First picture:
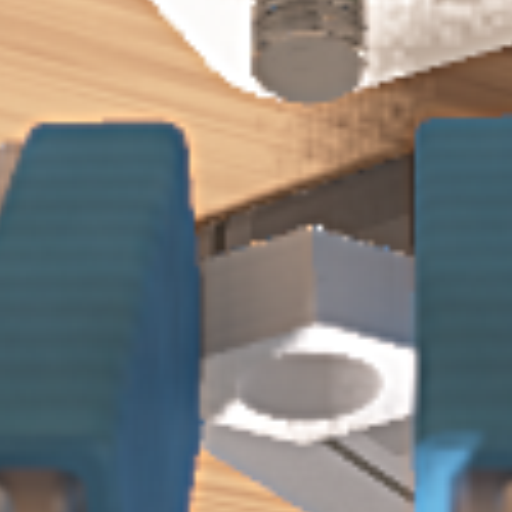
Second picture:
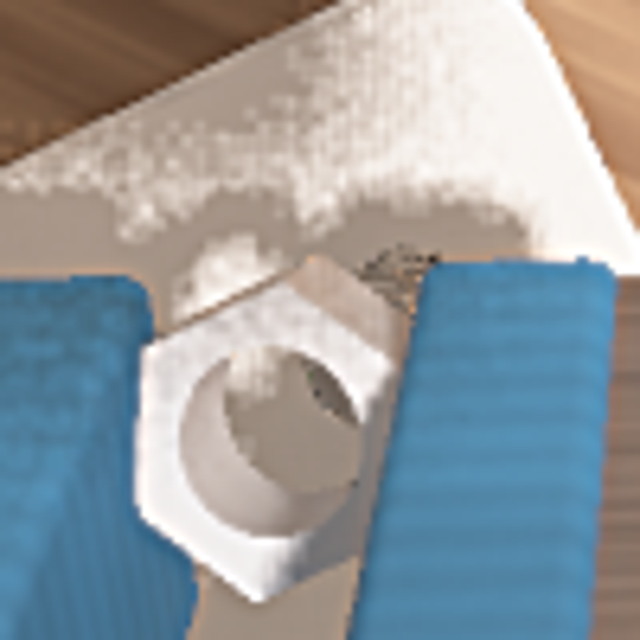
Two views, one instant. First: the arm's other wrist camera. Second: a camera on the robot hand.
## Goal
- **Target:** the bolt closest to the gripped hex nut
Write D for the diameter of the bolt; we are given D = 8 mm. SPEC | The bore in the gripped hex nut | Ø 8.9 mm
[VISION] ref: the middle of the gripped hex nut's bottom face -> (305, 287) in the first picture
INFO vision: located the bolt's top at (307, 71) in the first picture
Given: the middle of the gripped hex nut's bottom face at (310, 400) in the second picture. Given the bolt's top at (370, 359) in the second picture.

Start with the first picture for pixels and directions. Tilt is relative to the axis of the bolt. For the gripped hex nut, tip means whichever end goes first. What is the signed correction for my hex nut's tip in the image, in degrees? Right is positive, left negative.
3°
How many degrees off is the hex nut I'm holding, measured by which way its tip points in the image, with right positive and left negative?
-3°
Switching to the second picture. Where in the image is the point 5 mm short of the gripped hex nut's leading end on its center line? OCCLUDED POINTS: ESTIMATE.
(281, 430)
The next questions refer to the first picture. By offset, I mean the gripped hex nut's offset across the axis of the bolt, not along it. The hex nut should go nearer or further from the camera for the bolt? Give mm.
Nearer, 1.9 mm.
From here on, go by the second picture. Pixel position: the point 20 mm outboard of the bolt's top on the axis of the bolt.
(289, 469)
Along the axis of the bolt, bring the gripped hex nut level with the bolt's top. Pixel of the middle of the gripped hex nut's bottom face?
(369, 325)
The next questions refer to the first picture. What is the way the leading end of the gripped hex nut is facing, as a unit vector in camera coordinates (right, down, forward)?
[-0.06, -0.77, 0.64]
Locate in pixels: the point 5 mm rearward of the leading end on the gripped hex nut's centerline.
(308, 360)
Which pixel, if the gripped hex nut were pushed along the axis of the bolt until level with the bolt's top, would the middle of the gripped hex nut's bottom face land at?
(309, 88)
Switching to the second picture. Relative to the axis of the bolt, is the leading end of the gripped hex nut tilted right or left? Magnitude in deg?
3° right
